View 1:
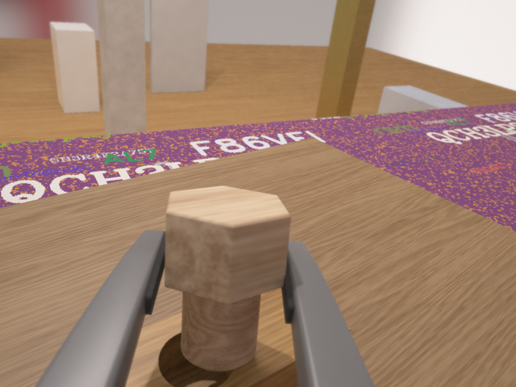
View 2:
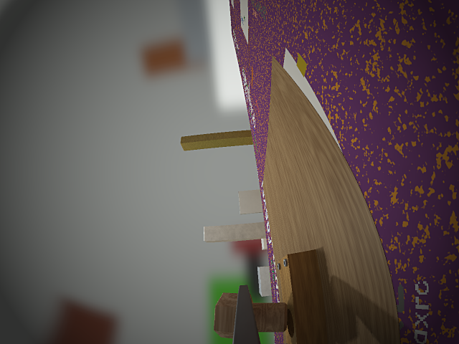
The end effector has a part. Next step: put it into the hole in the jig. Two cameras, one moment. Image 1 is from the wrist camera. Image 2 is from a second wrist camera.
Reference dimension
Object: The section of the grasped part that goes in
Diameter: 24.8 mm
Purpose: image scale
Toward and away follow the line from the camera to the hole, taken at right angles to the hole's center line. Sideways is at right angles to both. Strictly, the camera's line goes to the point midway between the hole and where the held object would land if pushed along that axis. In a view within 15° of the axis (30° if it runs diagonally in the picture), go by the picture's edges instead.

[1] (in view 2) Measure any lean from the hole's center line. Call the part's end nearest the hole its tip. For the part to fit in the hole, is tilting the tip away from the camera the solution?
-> Yes
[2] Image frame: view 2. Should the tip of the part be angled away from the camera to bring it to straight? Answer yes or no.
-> yes
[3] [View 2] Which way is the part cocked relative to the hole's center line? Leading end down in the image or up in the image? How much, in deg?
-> 8° down
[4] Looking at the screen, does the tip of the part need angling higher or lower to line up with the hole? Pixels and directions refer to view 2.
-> Higher
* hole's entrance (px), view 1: (197, 358)
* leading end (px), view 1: (218, 350)
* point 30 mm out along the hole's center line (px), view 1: (201, 288)
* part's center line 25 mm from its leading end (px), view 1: (222, 282)
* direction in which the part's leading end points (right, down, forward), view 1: [-0.08, 0.96, 0.27]
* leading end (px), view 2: (286, 317)
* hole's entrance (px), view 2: (289, 323)
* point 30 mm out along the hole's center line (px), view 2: (250, 328)
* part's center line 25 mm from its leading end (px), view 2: (254, 317)
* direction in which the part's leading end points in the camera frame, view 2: [0.96, -0.11, -0.25]
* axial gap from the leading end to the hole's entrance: 2.4 mm
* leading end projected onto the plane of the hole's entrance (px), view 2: (290, 316)
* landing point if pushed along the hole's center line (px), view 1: (218, 355)
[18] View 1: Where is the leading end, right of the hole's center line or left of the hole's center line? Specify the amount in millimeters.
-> 6.8 mm right
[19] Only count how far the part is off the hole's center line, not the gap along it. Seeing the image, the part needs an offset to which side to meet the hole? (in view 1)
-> The left
